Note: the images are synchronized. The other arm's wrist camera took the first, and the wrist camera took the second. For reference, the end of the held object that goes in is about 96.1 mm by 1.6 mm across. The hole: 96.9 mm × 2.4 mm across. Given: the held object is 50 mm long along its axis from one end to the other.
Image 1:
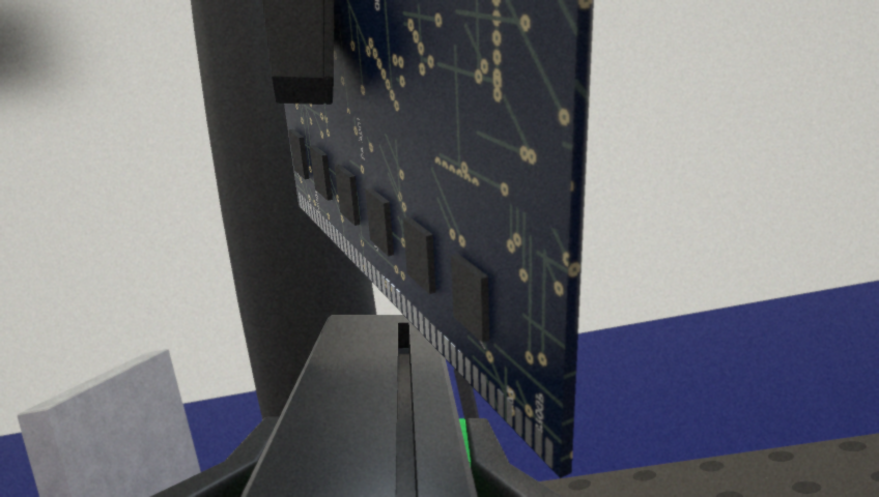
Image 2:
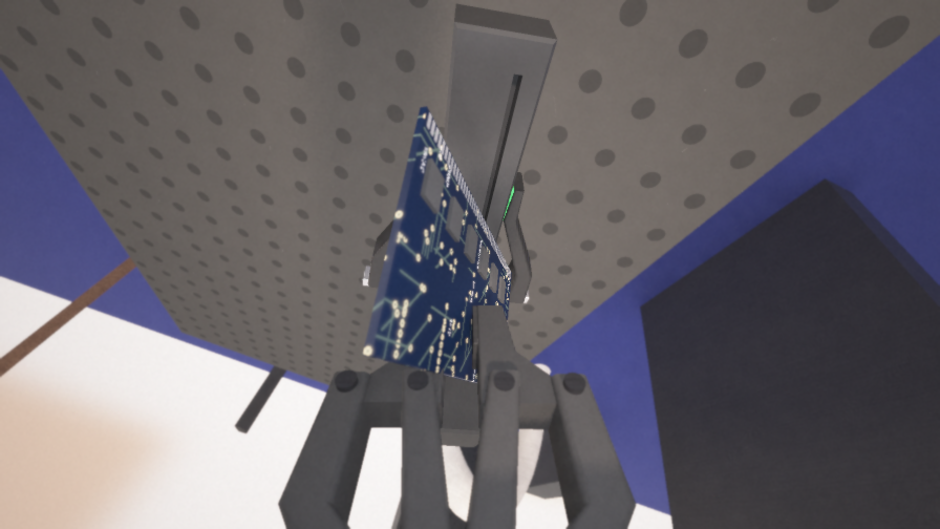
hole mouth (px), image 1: (404, 391)
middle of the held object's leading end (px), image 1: (389, 295)
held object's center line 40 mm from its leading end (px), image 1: (367, 48)
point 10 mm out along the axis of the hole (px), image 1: (405, 329)
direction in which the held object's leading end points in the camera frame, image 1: [0.05, 0.90, 0.43]
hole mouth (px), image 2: (485, 210)
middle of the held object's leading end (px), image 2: (483, 220)
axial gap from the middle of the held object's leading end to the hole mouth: 14 mm
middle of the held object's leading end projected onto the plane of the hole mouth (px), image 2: (482, 193)
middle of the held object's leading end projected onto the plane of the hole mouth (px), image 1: (389, 376)
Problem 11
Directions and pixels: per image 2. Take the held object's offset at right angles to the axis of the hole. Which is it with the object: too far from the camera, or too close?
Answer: Too close to the camera, 8 mm.
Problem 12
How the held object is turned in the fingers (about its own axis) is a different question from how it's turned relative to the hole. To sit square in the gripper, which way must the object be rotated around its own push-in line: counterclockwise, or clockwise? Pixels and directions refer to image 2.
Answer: It must be rotated clockwise, by 18 degrees.
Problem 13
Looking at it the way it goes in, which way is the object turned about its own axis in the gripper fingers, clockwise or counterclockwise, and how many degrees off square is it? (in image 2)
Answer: 18° counterclockwise
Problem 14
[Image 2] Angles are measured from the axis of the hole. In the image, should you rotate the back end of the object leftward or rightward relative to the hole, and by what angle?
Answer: Rightward, 8°
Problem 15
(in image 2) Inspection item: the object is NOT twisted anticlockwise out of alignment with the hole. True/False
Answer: False
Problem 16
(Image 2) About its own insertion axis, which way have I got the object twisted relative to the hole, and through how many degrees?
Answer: Counterclockwise, through 24 degrees.
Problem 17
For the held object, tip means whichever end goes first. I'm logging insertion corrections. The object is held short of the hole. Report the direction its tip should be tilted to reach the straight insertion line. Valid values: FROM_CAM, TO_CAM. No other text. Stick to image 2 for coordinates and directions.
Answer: FROM_CAM
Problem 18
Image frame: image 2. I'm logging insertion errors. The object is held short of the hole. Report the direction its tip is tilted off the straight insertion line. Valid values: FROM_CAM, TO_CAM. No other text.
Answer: TO_CAM
